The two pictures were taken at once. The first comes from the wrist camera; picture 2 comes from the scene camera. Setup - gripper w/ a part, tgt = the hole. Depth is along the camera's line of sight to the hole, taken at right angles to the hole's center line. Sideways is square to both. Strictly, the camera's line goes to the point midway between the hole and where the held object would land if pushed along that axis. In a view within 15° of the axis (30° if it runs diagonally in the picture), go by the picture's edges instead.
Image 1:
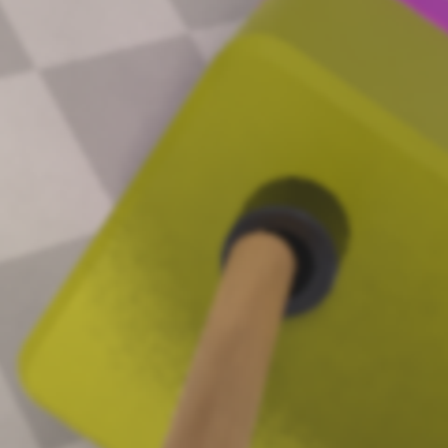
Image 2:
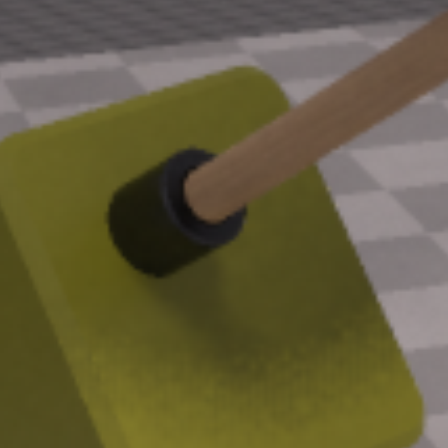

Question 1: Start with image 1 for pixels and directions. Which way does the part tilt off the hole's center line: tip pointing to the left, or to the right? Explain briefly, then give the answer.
Tip at (261, 263)
30 mm back along its center line: (221, 396)
If it were straight, that would be at (196, 393)
The difference has a component of 23.1 px to the right
At about 13.77 px/mm, that's 23.1 / 13.77 = 1.7 mm
Its rear end leans asin(1.7 / 30) = 3° that way, so its tip points to the left
Final answer: left
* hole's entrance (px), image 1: (278, 264)
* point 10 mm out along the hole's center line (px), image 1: (260, 302)
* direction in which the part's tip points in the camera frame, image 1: [0.15, -0.30, 0.94]
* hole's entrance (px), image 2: (206, 195)
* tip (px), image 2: (205, 196)
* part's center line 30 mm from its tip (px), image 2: (396, 77)
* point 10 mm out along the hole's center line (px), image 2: (264, 161)
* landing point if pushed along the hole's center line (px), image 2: (197, 201)
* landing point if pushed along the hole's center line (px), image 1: (263, 258)
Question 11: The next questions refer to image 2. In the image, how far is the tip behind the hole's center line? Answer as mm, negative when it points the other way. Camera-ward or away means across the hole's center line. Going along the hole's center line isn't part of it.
-1.4
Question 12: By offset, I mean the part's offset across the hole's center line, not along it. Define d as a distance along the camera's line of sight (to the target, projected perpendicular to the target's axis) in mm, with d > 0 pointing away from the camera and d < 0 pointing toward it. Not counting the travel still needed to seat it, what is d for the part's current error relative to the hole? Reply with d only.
-1.4
